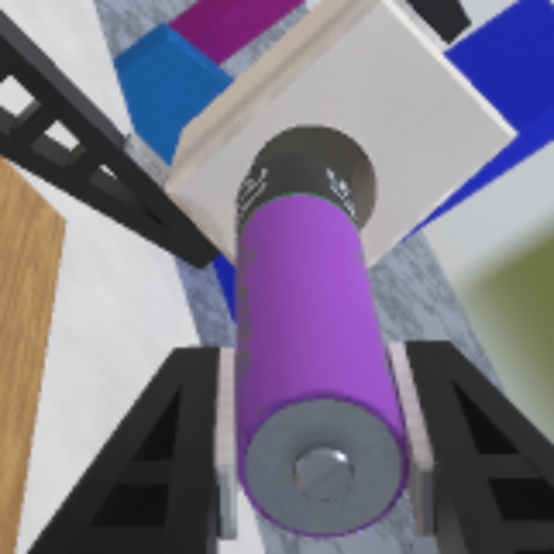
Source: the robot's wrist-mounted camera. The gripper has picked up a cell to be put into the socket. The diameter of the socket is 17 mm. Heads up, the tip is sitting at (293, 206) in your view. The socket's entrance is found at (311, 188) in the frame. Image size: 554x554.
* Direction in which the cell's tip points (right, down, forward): [0.05, -0.25, 0.97]
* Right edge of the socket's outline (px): (377, 189)
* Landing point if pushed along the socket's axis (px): (290, 186)
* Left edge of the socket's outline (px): (247, 187)
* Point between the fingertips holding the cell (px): (312, 375)

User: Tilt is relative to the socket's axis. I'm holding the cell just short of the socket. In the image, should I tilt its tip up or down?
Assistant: Down
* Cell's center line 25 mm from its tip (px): (305, 311)
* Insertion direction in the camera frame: [0.07, -0.06, 1.00]

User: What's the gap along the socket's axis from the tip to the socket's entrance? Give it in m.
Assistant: Hard to tell from nearly end-on: about 0.0040 to 0.0210 m. A side view would settle it.
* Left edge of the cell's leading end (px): (235, 205)
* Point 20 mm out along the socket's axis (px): (320, 229)

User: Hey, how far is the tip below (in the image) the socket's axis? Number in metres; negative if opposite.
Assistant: -0.0003

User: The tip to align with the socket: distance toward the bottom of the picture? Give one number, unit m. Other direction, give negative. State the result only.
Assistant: 0.0003
